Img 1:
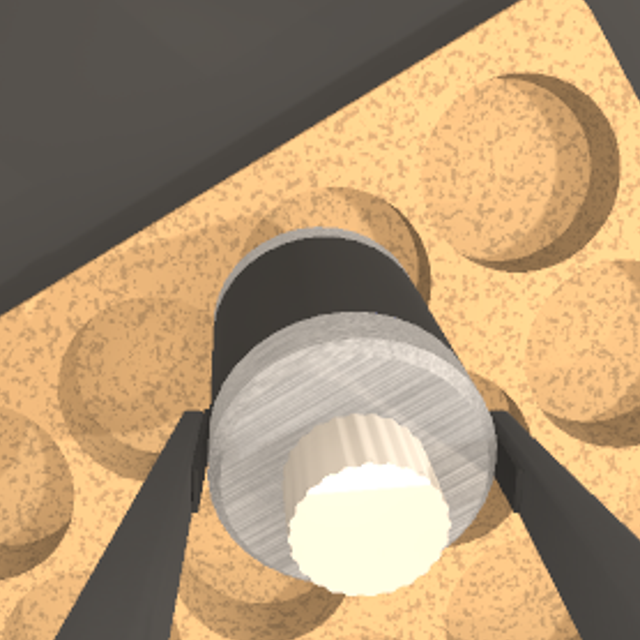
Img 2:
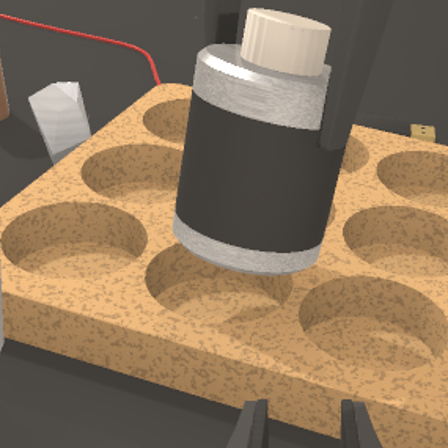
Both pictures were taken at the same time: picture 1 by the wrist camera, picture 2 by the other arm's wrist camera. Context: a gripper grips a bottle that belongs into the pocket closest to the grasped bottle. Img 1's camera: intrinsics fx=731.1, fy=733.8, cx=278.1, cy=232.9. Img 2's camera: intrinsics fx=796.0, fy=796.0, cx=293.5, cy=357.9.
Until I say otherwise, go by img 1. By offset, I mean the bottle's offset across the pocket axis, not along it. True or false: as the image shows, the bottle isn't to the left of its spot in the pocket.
False
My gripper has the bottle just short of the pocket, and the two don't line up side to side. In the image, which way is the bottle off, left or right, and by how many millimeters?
Left, 5.1 mm
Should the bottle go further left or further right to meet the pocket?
right
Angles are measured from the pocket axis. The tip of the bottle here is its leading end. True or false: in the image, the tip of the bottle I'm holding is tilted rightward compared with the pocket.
False
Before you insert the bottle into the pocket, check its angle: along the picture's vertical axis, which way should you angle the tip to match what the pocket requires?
Down
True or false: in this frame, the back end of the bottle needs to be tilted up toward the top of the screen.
True
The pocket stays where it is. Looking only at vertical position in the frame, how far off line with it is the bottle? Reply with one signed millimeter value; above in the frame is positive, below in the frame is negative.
-5.6 mm
